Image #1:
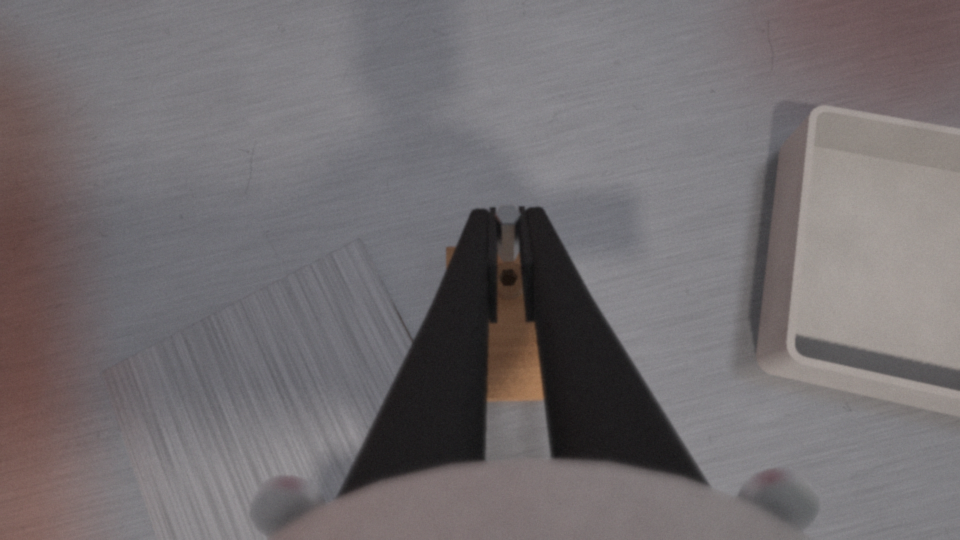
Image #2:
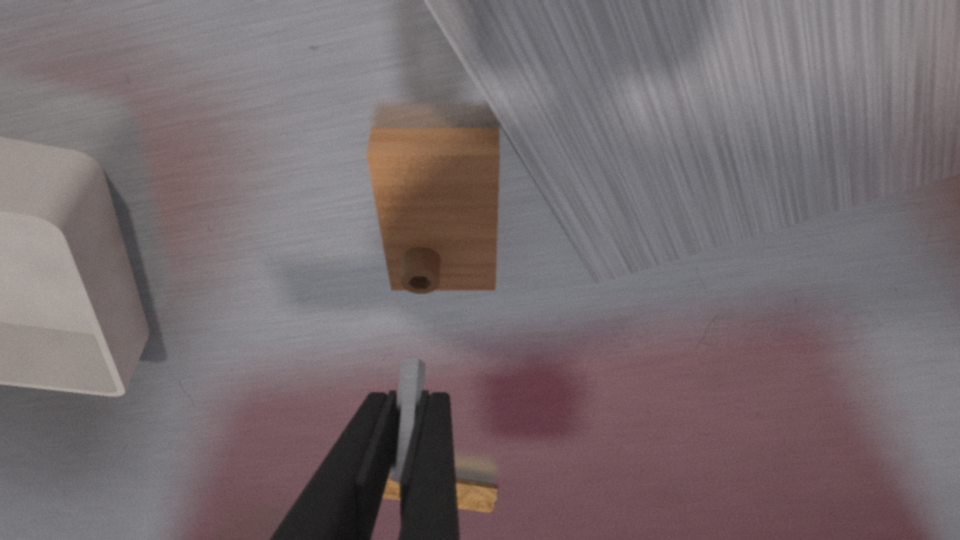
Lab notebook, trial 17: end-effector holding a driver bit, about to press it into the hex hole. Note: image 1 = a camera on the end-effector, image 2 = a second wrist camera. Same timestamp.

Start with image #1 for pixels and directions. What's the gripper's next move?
It's lined up and straight, so slide it straight in.
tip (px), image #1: [508, 253]
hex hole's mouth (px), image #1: [508, 277]
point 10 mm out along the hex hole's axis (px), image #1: [508, 269]
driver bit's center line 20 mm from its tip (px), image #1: [507, 229]
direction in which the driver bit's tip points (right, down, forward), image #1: [0.05, 0.29, 0.96]
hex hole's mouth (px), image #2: [419, 282]
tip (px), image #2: [413, 362]
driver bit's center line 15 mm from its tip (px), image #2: [409, 415]
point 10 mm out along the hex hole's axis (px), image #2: [417, 310]
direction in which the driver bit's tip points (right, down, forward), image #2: [0.00, -0.77, 0.64]
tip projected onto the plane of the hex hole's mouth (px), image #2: [419, 282]
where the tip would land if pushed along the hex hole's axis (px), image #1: [508, 277]
